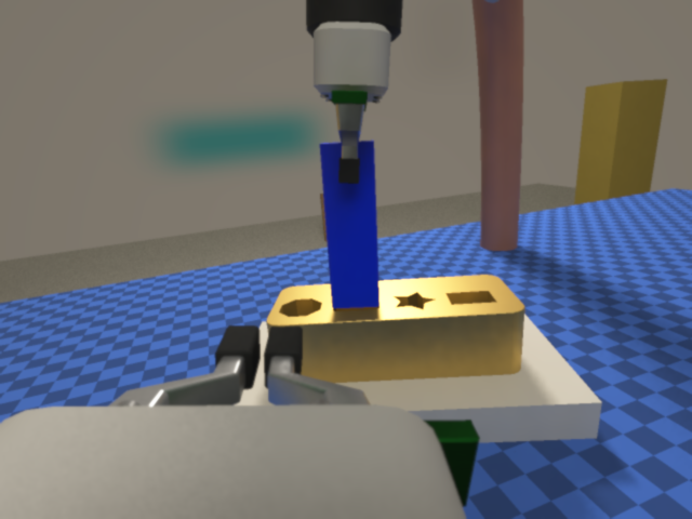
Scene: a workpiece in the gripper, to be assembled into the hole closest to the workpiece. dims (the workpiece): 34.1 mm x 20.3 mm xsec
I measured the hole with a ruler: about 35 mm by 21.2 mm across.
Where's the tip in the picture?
[356, 301]
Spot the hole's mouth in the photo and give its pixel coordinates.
[356, 304]
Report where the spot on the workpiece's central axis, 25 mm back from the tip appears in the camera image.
[354, 269]
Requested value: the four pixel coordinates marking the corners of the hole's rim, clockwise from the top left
[334, 299], [379, 297], [380, 308], [332, 311]
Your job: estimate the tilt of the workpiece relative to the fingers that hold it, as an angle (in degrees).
5
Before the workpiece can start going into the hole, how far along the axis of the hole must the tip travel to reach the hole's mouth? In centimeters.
0.54 cm
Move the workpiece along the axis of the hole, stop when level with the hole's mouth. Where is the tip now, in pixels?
[356, 308]
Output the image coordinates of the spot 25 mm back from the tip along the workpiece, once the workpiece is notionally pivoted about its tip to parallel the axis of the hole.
[353, 269]
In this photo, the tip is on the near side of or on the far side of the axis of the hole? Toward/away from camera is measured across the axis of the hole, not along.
near side
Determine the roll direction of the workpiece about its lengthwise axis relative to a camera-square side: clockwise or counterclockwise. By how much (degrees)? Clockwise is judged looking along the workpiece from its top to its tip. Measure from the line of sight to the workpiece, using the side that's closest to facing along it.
2 degrees clockwise
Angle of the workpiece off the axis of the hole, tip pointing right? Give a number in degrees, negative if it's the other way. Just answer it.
-1
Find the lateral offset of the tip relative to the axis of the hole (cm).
0.78
